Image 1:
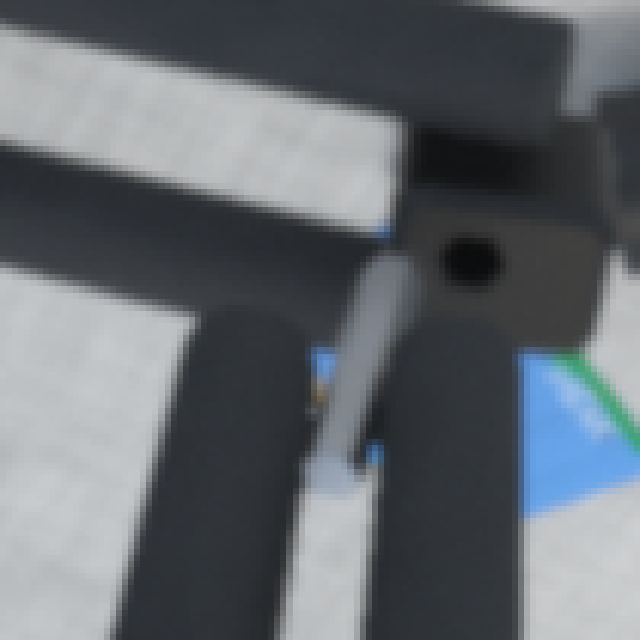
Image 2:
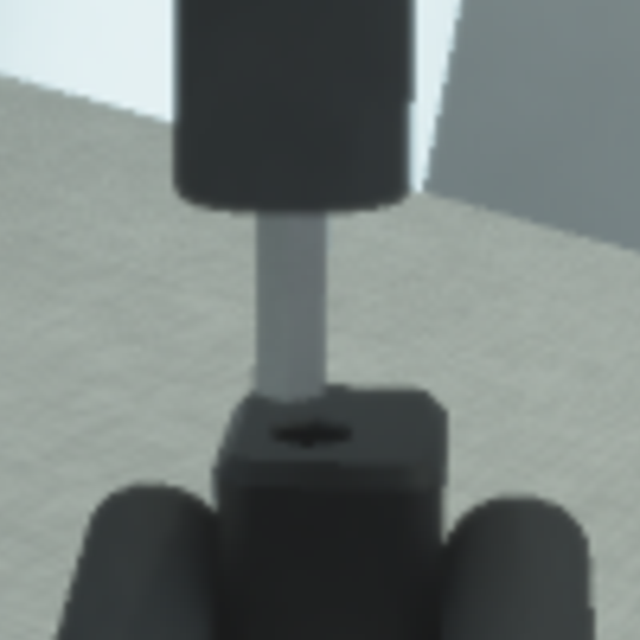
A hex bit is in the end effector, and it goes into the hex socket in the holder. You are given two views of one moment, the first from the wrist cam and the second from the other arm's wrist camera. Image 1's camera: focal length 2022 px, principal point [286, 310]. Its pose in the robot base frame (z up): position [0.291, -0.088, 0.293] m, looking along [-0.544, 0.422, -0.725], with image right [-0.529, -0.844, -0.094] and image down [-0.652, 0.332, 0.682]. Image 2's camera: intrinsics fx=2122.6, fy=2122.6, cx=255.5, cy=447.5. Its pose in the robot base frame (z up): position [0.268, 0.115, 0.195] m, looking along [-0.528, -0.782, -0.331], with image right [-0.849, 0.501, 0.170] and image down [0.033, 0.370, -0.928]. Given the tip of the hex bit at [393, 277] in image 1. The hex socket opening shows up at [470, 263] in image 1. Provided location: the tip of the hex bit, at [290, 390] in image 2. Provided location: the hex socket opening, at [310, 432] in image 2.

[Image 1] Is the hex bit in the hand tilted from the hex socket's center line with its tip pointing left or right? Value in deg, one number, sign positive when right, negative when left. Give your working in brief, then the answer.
Tip at [393, 277]
30 mm back along its center line: [335, 459]
If it were straight, that would be at [374, 461]
The difference has a component of 39.4 px left
At about 11.51 px/mm, that's 39.4 / 11.51 = 3.4 mm
Its rear end leans asin(3.4 / 30) = 7° that way, so its tip points right
=> +7
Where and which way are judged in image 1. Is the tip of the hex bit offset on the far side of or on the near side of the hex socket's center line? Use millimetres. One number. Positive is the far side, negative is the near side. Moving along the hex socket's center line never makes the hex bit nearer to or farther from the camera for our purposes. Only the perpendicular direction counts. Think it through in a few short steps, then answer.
Image 1: tip at [393, 277], hex socket at [470, 263]
Image 2: tip at [290, 390], hex socket at [310, 432]
Let g be the gap along the axis, d the offset away from image 1's camera, and s the offset to the right in image 1
s ≈ -7.6 mm
In image 1 it looks 1.6 mm out along the axis: 0.53 g + 0.85 d + 0.03 s = 1.6
In image 2 it looks 3.2 mm out along the axis: 0.94 g + 0.33 s = 3.2
Solving: g = 6.1 mm, d = -1.6 mm
=> -1.6
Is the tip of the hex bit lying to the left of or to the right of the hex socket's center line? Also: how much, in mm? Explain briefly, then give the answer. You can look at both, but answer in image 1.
Tip at [393, 277], hex socket at [470, 263]
Gap along the axis ≈ 6.1 mm
Pushed straight in, it lands at [396, 245]
Its miss has a component of 75.4 px left
Scale that way ≈ 9.86 px/mm
Offset = 75.4 / 9.86 = 7.6 mm
=> Left, 7.6 mm
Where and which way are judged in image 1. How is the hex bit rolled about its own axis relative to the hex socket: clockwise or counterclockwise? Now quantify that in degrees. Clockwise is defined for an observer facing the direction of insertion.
0°
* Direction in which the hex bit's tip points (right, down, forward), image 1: [0.21, -0.54, 0.81]
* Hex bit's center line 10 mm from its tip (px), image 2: [291, 269]
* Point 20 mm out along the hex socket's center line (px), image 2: [312, 192]
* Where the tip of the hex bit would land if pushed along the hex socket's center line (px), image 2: [289, 463]
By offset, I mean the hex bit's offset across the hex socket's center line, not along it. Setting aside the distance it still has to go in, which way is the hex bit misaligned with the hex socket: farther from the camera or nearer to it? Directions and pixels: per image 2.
Nearer
